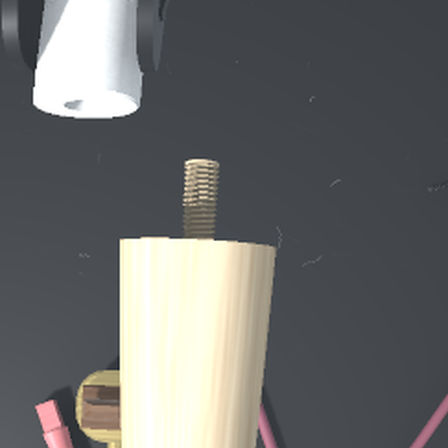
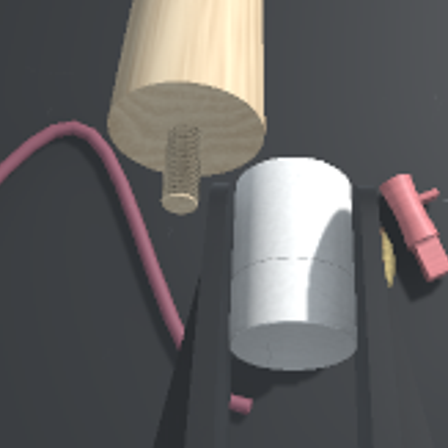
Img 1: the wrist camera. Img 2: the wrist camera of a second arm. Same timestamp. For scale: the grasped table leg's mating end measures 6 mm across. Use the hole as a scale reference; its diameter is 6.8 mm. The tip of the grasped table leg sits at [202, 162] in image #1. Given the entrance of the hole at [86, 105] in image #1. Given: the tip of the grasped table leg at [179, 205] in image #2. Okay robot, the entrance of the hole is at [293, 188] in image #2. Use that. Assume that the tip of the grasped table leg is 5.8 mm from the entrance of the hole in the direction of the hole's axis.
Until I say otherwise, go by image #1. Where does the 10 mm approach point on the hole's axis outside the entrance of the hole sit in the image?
[81, 169]
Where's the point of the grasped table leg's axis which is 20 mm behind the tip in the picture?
[196, 276]
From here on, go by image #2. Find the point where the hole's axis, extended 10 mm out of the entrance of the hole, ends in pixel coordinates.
[293, 131]
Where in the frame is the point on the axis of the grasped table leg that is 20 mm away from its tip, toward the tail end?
[188, 105]
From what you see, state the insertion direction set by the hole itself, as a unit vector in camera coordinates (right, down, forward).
[0.02, 0.72, -0.69]
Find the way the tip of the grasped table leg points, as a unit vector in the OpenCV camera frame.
[0.03, 0.73, -0.69]
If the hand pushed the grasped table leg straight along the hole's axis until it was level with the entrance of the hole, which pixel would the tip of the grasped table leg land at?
[176, 236]
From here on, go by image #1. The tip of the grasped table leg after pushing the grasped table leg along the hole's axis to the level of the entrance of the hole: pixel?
[204, 130]
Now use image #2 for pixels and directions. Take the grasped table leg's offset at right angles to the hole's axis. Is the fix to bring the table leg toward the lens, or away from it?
Toward the lens, 15.6 mm.
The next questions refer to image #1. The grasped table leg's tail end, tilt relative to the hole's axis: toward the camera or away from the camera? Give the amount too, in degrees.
0.6° toward
